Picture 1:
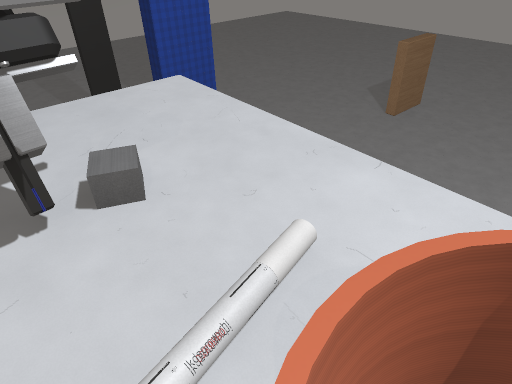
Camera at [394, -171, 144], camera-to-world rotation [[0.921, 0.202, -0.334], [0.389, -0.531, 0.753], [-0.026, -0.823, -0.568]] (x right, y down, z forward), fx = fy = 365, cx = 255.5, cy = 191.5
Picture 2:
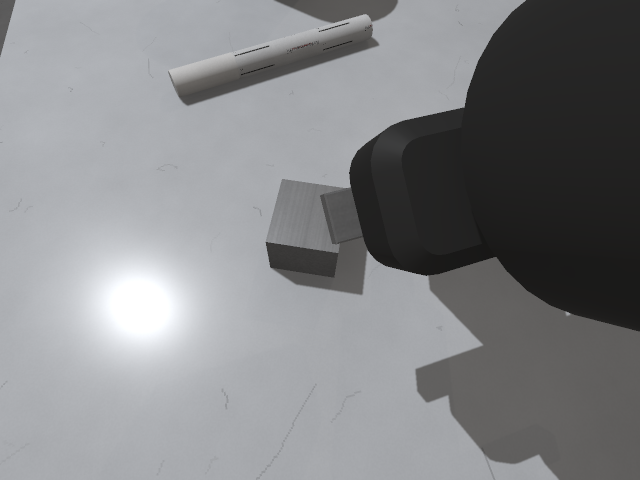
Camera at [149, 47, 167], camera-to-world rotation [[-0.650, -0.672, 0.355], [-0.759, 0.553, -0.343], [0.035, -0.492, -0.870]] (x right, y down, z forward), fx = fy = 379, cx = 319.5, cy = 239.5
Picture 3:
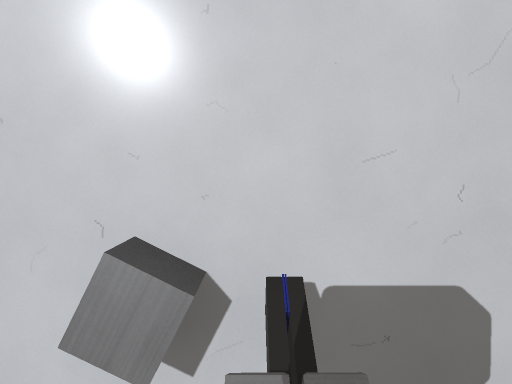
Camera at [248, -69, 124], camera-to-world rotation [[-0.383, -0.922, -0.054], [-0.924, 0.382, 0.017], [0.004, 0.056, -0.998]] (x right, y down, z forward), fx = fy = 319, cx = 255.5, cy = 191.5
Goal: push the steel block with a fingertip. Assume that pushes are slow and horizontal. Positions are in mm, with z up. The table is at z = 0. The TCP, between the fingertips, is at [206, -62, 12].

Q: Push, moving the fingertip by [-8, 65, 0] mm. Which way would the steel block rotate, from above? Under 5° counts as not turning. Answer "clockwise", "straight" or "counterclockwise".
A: clockwise

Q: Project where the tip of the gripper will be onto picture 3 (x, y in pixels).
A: [123, 378]

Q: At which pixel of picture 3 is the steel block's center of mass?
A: [140, 305]

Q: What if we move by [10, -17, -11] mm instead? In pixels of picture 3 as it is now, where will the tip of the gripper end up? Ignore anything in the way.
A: [311, 241]
